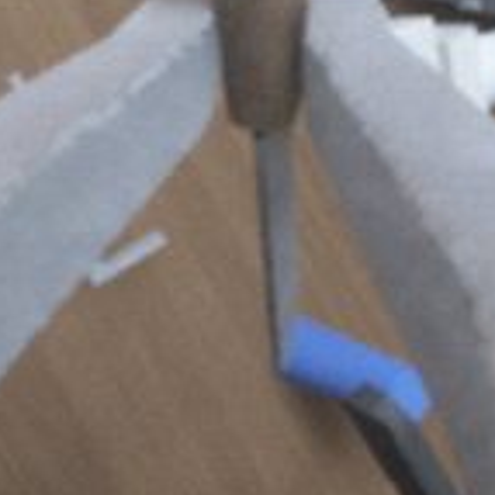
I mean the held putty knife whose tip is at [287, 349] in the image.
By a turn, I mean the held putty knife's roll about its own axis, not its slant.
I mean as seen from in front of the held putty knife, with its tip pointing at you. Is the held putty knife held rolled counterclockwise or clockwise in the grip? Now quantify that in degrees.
counterclockwise, 11°
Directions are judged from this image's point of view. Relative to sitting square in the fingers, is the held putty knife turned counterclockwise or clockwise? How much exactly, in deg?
clockwise, 11°
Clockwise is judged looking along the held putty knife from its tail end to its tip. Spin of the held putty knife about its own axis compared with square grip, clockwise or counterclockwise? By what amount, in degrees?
clockwise, 11°
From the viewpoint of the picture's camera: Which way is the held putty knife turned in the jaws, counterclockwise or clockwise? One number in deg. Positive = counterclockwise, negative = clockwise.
-11
